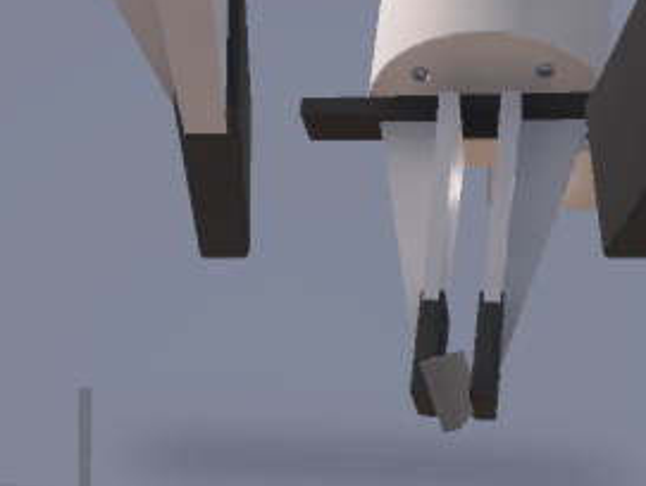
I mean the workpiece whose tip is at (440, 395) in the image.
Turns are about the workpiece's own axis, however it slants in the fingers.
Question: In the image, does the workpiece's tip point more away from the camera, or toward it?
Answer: toward
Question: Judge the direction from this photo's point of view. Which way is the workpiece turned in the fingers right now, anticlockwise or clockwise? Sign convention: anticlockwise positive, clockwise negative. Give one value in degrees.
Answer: 22.2
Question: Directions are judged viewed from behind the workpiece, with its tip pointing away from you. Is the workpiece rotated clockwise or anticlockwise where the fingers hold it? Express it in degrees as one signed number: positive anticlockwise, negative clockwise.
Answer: -22.2
